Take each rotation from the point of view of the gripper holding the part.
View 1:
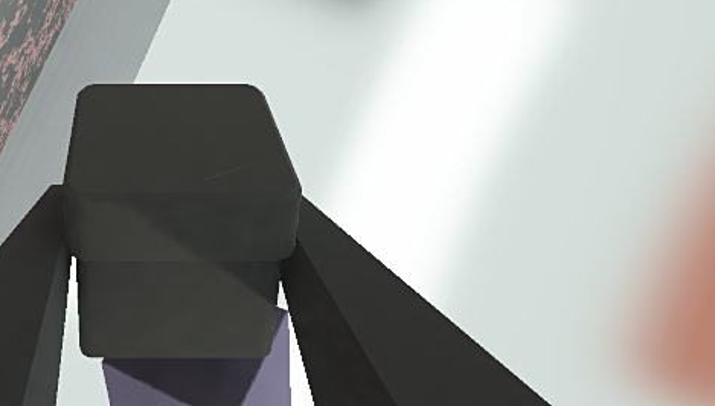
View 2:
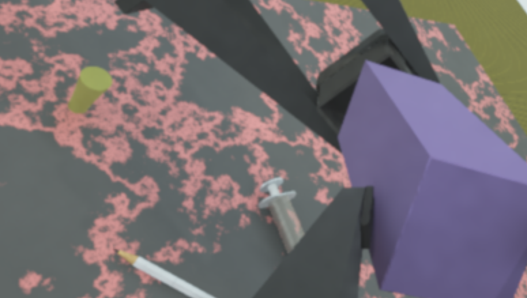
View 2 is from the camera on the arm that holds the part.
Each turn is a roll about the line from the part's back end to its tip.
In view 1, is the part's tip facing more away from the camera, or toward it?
Toward

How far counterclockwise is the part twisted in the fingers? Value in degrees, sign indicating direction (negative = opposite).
-21

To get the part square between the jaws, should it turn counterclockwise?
Yes
